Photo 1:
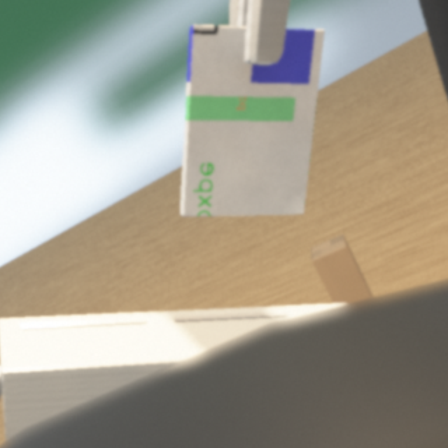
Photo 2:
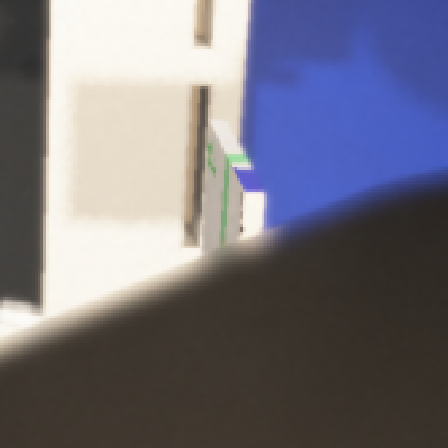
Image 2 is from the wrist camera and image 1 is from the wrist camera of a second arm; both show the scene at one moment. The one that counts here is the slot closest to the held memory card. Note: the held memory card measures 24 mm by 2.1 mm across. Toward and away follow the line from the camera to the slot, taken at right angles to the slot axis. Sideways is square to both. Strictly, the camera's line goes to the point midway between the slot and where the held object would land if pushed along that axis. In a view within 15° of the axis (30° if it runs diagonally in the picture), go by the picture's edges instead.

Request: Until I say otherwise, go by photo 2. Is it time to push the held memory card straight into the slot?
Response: Yes. It's lined up and straight, so push it straight in.
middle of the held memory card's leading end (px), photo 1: [242, 214]
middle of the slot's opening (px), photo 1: [233, 316]
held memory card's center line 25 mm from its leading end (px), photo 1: [254, 72]
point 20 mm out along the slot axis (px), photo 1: [242, 216]
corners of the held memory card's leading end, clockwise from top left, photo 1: [180, 215], [298, 213], [303, 214], [183, 216]
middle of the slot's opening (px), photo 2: [196, 169]
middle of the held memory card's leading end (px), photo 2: [211, 211]
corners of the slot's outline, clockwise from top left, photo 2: [192, 86], [210, 87], [200, 249], [182, 249]
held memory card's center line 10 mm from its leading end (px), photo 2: [221, 235]
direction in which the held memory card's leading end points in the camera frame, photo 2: [-0.02, -0.28, 0.96]
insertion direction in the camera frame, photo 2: [-0.02, -0.28, 0.96]
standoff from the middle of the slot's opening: 20 mm
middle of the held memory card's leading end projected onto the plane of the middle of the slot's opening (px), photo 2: [196, 169]
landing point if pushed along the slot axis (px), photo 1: [233, 316]
